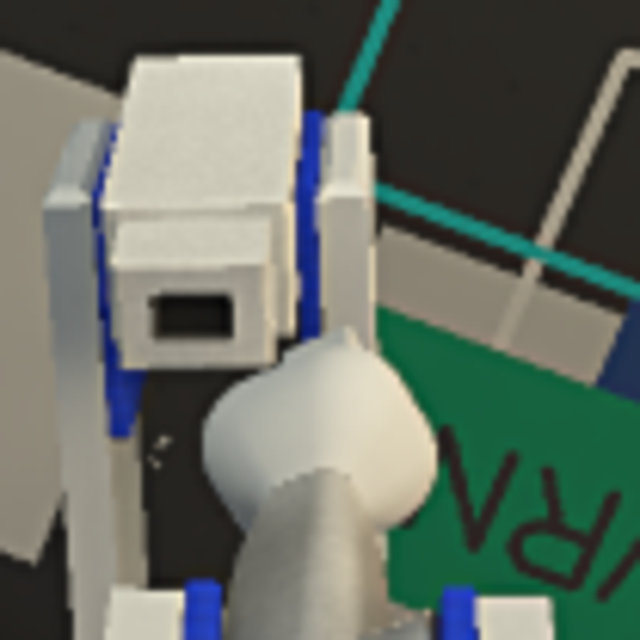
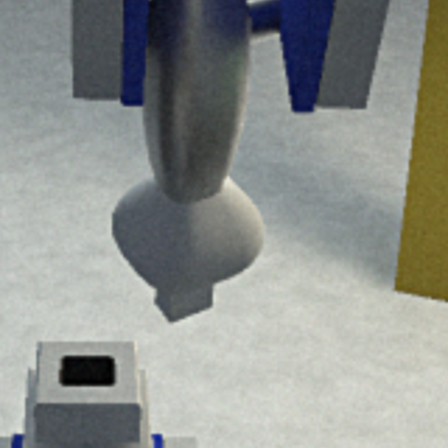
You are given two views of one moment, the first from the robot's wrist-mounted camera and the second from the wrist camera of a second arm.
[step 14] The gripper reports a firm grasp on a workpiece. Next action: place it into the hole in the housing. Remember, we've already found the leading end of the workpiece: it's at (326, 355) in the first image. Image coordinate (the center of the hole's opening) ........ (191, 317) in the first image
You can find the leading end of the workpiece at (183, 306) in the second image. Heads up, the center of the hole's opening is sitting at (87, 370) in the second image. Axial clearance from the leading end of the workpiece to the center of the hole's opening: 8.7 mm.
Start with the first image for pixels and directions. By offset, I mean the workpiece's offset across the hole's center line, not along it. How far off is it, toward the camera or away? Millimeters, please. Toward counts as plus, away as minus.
+3.5 mm
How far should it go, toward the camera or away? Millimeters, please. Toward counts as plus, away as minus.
-3.5 mm
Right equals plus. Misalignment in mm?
10.8 mm
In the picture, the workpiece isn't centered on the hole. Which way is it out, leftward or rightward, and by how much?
Rightward, 10.8 mm
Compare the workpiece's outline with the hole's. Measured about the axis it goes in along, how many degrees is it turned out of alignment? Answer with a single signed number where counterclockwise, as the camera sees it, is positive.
+26 degrees
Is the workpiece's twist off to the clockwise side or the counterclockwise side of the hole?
counterclockwise
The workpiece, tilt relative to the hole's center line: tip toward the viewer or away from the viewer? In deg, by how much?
0°
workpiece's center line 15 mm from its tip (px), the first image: (317, 480)
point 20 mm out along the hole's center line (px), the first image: (168, 474)
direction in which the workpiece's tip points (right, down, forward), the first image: [0.02, -0.37, 0.93]
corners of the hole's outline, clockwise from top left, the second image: (62, 358), (112, 358), (113, 383), (61, 383)
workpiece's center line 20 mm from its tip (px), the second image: (190, 169)
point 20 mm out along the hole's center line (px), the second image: (87, 244)
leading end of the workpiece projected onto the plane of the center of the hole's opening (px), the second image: (179, 357)
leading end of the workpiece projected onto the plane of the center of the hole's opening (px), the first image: (329, 292)
